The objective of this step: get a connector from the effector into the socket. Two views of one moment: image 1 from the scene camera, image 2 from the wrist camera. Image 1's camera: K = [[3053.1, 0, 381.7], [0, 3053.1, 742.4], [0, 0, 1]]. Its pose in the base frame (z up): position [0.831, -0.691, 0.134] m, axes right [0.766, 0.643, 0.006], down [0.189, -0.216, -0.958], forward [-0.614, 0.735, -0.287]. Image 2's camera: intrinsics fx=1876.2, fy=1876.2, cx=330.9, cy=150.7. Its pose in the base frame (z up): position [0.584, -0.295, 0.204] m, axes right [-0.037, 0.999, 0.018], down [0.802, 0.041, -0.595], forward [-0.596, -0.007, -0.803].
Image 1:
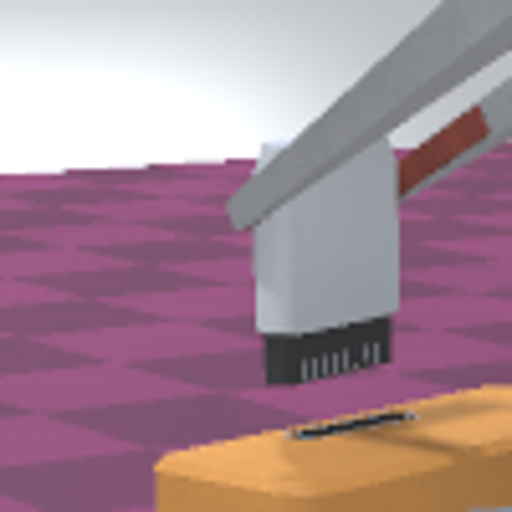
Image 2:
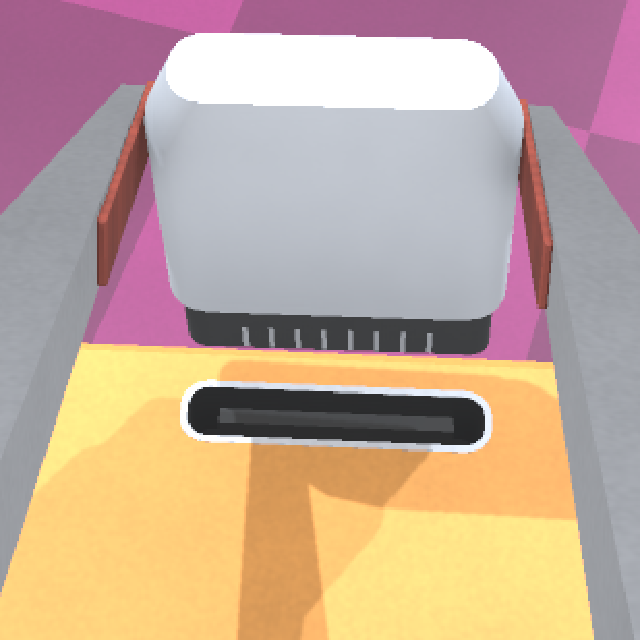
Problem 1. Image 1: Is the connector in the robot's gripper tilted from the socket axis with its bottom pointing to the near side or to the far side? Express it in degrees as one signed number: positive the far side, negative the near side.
+1.5
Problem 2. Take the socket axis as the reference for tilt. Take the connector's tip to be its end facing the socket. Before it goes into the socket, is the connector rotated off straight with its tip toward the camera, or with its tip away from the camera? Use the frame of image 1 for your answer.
It's rotated with its tip away from the camera.
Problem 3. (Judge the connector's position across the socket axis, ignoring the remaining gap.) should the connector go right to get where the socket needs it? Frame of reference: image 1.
yes
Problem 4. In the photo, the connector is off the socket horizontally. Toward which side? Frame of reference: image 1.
The left side
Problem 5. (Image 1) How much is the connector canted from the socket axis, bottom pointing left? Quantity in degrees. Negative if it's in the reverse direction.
-1.3
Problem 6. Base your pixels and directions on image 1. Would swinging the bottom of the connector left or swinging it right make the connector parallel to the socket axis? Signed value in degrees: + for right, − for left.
-1.3
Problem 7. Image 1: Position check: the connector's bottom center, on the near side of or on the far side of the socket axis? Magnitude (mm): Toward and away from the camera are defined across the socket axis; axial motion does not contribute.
Far side, 3.3 mm
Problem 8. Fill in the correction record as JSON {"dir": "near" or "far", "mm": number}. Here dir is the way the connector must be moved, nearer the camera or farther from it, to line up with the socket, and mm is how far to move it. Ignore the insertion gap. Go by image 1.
{"dir": "near", "mm": 3.3}
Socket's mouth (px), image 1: [352, 425]
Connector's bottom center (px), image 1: [330, 372]
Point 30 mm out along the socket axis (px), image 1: [353, 250]
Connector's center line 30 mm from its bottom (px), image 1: [326, 198]
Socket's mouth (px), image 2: [336, 416]
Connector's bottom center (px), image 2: [338, 328]
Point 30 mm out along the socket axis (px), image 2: [343, 251]
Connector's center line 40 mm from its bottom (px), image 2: [332, 73]
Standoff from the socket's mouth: 8.5 mm
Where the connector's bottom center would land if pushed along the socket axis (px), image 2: [337, 371]
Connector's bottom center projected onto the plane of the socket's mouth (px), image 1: [330, 421]
